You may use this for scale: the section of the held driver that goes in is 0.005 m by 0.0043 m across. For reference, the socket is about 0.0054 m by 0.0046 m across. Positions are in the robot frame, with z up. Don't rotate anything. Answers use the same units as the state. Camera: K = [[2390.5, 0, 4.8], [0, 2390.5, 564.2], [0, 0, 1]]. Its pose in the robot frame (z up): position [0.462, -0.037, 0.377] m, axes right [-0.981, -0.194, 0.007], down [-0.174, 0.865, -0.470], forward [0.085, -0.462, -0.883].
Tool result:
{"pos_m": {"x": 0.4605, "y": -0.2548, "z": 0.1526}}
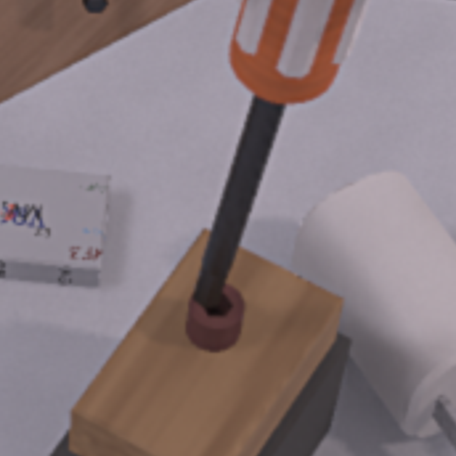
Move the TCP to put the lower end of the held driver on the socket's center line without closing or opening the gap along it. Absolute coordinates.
{"x": 0.4586, "y": -0.2559, "z": 0.1526}

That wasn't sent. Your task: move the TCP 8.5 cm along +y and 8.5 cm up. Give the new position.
{"x": 0.4605, "y": -0.1698, "z": 0.2376}
